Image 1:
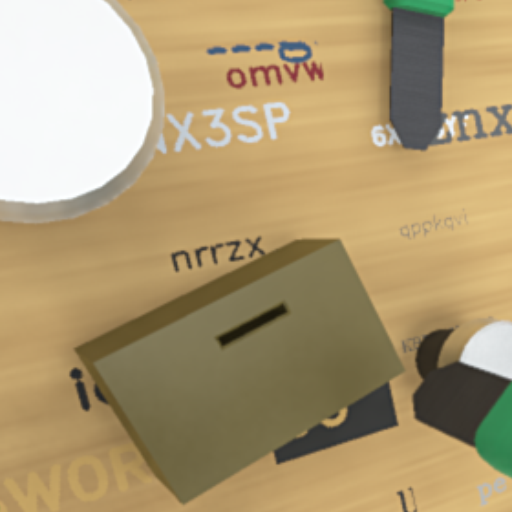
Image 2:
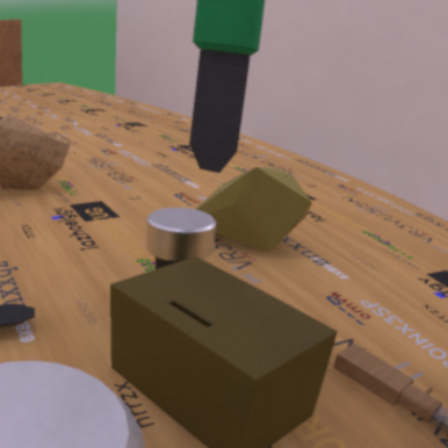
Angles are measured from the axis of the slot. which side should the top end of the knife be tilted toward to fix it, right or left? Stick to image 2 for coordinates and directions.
left
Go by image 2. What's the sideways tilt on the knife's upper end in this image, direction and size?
Right, 2.9°
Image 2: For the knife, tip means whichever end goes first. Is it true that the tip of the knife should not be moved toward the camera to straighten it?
Yes
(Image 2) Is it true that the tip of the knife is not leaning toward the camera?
No
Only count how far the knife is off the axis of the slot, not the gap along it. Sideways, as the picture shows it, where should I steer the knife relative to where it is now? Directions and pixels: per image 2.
Further left
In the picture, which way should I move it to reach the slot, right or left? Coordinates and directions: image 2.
left
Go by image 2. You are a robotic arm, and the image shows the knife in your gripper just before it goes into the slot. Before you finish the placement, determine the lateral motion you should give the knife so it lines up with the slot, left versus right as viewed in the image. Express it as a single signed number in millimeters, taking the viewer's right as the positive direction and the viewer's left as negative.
-2 mm
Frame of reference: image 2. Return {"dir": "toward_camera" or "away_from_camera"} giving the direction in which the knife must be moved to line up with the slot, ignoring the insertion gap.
{"dir": "toward_camera"}
